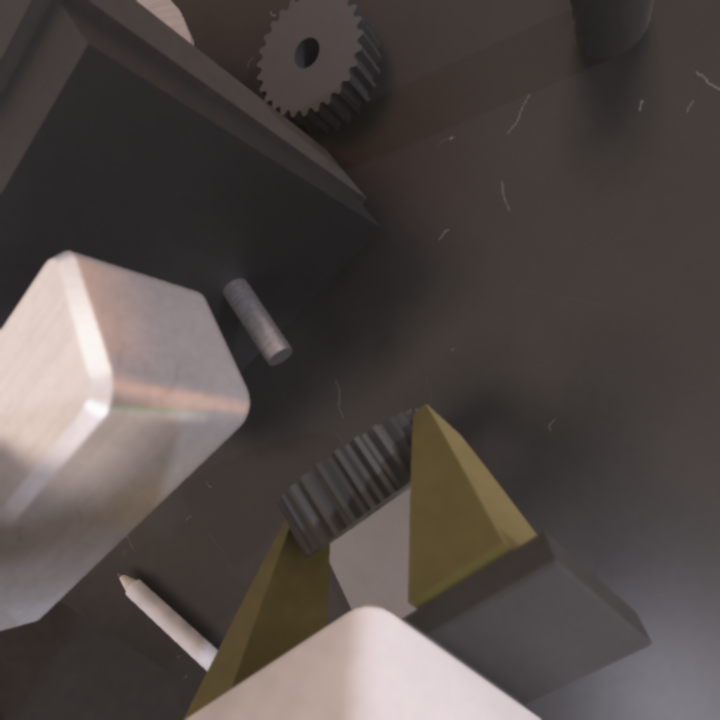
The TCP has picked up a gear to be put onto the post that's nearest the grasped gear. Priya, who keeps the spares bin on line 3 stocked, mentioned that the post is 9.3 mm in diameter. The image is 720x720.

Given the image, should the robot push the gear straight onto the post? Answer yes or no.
Yes. It's lined up and straight, so slide it straight on.
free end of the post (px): [280, 356]
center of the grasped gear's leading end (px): [349, 457]
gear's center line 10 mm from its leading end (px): [368, 485]
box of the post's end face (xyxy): [268, 347, 292, 365]
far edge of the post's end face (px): [283, 361]
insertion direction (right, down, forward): [-0.56, -0.77, 0.30]
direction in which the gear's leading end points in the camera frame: [-0.56, -0.78, 0.29]
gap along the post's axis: 41.1 mm
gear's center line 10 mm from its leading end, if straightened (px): [368, 485]
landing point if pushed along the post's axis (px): [282, 355]
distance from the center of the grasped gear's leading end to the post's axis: 0.8 mm
